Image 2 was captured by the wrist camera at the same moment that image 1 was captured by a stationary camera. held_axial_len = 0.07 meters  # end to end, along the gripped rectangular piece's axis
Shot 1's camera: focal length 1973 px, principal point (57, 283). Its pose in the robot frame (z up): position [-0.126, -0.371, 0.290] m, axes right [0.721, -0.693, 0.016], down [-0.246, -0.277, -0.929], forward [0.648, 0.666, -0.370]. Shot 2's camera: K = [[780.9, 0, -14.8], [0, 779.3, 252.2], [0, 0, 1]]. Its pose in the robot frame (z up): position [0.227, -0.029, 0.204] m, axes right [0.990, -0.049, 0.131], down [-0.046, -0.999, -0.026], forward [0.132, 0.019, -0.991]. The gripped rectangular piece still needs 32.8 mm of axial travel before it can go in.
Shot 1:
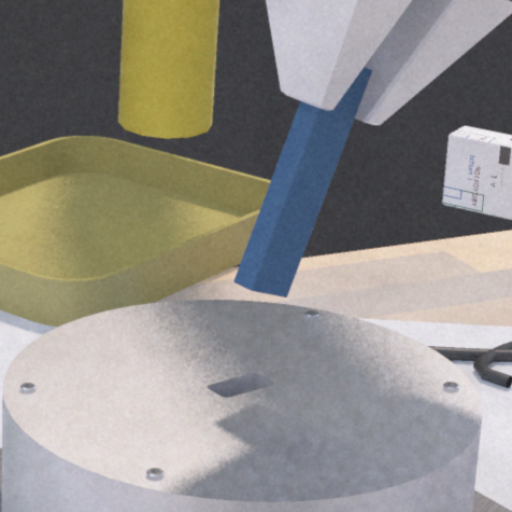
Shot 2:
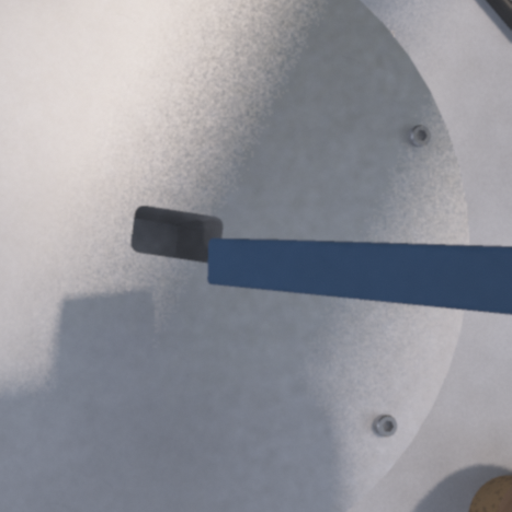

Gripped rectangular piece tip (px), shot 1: (260, 289)
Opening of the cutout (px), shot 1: (240, 385)
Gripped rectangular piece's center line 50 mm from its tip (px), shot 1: (321, 127)
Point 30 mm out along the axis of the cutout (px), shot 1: (245, 291)
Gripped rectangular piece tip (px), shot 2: (245, 261)
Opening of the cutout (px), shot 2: (177, 234)
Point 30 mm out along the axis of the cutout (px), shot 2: (241, 226)
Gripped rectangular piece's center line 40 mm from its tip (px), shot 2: (490, 276)
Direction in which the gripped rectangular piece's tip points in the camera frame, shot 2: [-0.49, -0.04, 0.87]
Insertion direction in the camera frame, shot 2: [-0.13, 0.03, 0.99]
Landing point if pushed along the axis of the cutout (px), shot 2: (174, 263)
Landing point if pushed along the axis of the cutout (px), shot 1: (254, 392)
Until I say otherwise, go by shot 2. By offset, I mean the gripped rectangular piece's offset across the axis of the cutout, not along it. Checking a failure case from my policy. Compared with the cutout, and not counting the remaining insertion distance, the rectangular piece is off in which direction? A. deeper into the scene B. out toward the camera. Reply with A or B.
B
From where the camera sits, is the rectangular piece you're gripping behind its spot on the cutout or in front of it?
In front
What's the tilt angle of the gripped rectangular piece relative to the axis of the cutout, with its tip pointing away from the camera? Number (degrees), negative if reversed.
-21.3
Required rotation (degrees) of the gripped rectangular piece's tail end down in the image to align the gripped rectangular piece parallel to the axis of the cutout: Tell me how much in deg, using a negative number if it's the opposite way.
-5.2
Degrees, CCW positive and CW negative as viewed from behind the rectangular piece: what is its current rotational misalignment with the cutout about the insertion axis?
7.8°
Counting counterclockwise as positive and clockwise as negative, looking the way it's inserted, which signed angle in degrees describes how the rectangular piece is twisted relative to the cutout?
7.8°
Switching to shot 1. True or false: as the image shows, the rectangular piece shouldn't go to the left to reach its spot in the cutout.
False
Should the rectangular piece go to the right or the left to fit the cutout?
It should go to the left.
